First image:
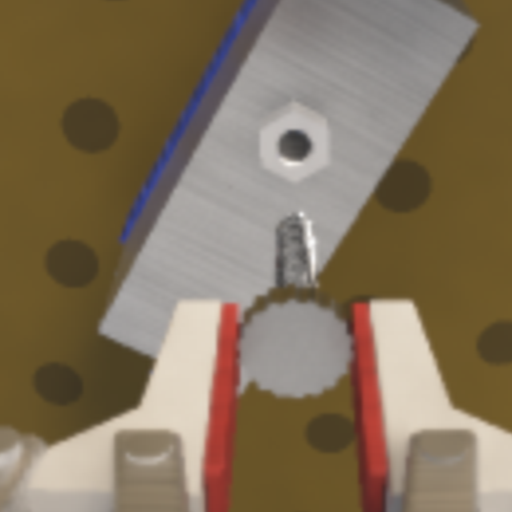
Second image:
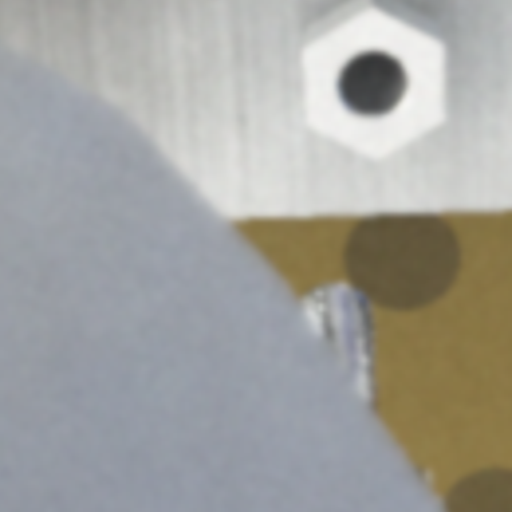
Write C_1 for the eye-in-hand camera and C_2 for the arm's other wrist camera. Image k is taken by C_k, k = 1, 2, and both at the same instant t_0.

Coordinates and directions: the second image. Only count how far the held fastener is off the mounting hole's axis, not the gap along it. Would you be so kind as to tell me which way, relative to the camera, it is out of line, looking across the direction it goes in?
Away from the camera
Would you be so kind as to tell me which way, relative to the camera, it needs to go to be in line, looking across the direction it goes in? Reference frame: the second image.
Toward the camera
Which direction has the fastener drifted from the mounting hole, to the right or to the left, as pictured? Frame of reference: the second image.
It has drifted to the left.
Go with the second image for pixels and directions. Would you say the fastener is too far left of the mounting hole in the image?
Yes
